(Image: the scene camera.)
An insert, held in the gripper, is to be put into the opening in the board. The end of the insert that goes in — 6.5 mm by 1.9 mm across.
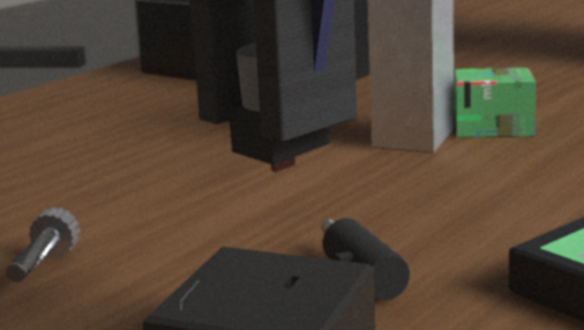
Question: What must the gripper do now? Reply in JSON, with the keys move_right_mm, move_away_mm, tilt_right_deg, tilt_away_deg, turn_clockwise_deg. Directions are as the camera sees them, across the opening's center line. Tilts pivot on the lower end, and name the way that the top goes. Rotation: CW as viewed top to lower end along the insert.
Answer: {"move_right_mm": 0.6, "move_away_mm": 1.7, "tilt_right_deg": 1, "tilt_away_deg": 2, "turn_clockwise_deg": -25}
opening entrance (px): [291, 282]
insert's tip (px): [282, 168]
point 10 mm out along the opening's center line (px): [288, 242]
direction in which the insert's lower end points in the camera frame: [0.08, 0.96, 0.27]
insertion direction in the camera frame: [0.07, 0.97, 0.25]
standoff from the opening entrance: 28.5 mm
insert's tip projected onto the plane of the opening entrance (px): [288, 285]
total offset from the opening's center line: 1.8 mm
